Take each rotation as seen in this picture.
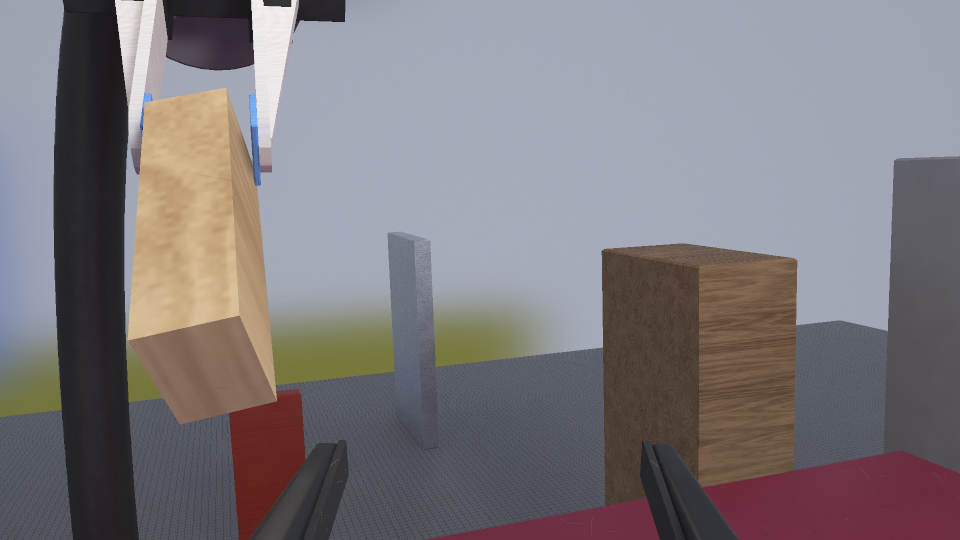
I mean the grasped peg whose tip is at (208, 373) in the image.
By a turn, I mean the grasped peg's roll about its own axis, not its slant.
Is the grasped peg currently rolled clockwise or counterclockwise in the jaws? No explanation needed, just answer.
Counterclockwise
